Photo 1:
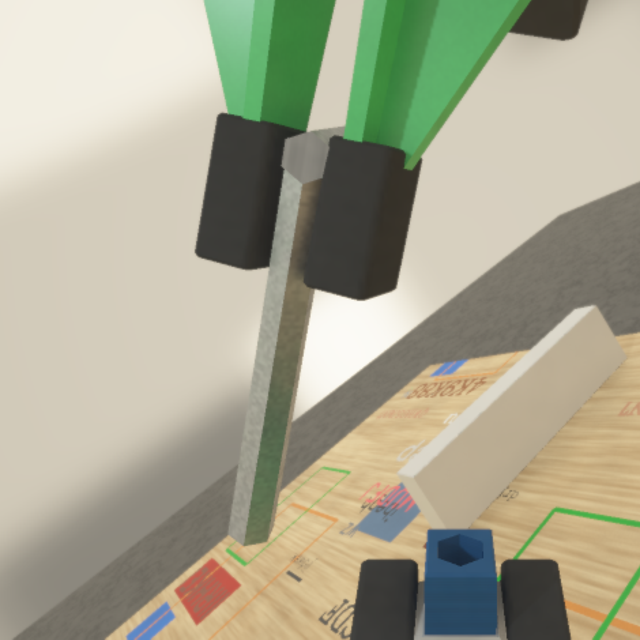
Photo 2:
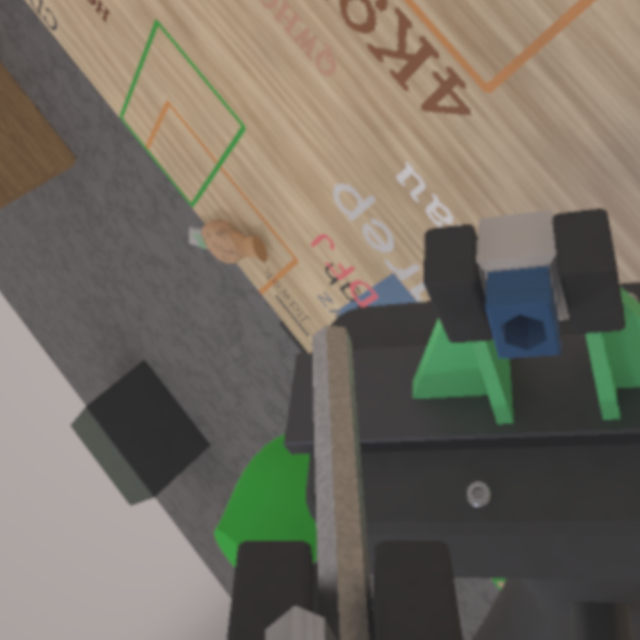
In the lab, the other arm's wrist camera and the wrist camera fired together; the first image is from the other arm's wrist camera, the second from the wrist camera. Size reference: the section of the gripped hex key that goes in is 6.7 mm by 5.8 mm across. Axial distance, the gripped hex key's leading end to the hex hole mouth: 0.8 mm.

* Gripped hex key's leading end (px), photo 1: (250, 532)
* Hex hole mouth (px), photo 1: (460, 549)
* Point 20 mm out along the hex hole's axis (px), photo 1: (460, 417)
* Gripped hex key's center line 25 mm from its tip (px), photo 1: (275, 381)
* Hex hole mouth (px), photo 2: (523, 332)
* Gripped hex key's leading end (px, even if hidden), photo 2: (331, 337)
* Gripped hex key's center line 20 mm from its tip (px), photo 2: (336, 438)
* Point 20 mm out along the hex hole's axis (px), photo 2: (526, 434)
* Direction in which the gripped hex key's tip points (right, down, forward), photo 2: [-0.03, -0.51, 0.86]
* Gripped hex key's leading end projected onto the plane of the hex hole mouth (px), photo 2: (332, 333)
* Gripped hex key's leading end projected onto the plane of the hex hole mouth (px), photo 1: (251, 537)
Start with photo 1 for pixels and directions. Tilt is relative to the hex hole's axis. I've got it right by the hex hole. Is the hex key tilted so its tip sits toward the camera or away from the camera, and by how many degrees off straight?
Tip away from the camera, 8°
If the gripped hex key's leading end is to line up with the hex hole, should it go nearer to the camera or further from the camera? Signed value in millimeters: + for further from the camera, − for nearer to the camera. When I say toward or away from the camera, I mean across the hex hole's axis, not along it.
-8
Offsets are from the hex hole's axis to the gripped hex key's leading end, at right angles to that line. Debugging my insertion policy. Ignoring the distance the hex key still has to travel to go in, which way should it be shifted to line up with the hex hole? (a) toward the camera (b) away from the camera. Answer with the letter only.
a
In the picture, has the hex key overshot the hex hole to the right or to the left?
It has overshot to the left.
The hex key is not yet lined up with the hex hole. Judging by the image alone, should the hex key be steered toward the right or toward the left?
Toward the right
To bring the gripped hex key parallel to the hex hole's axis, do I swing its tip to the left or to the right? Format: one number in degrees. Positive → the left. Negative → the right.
-11
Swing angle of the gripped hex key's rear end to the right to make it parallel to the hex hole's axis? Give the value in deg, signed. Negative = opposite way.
-11
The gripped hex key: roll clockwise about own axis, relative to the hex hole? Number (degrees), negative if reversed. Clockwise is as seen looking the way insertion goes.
0
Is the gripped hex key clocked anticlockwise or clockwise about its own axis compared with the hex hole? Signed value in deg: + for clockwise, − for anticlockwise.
0
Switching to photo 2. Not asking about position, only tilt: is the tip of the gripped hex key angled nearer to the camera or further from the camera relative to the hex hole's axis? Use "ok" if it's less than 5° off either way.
ok
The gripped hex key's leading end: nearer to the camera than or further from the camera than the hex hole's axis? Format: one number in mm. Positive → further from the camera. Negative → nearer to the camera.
7
